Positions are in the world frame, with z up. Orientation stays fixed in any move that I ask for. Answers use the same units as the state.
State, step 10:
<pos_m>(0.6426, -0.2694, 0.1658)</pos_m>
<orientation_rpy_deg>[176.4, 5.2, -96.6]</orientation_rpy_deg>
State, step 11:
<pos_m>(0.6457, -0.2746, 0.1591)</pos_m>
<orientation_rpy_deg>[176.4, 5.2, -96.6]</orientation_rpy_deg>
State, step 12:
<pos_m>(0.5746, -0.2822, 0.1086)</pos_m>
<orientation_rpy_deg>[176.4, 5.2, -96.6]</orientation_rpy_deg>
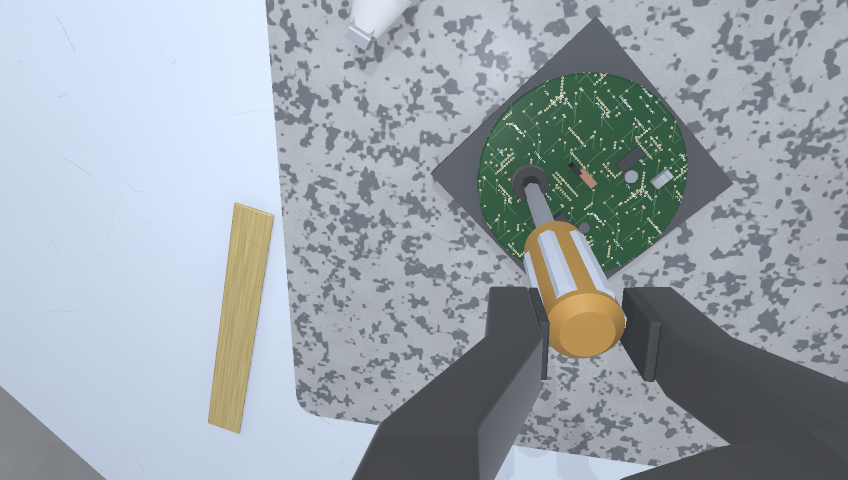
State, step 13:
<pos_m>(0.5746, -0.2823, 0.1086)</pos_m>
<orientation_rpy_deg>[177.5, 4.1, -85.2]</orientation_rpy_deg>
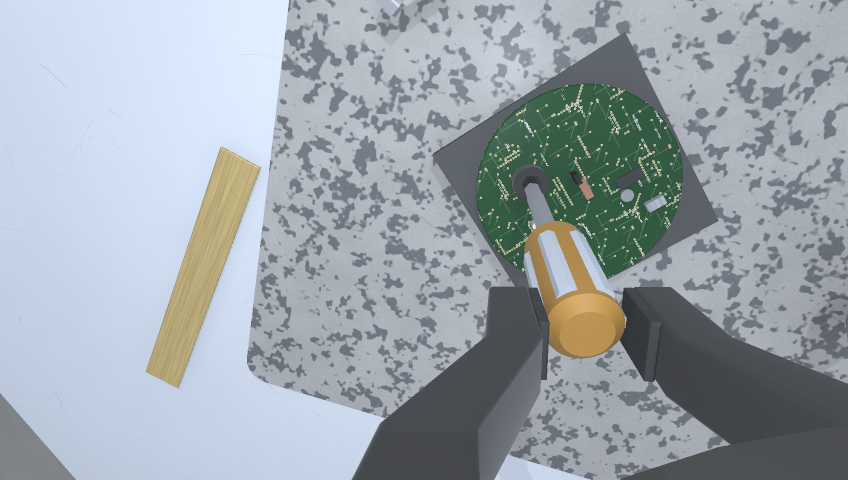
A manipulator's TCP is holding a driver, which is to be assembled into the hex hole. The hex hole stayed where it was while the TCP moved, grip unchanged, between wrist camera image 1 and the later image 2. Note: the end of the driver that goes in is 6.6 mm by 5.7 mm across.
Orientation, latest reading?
[177.5, 4.1, -85.2]
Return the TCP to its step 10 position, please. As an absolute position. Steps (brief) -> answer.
Now at (0.5746, -0.2823, 0.1086)
Move by (0.0680, 0.0129, 0.0572)
x: 0.5746 + 0.0680 = 0.6426
y: -0.2823 + 0.0129 = -0.2694
z: 0.1086 + 0.0572 = 0.1658
Final answer: (0.6426, -0.2694, 0.1658)
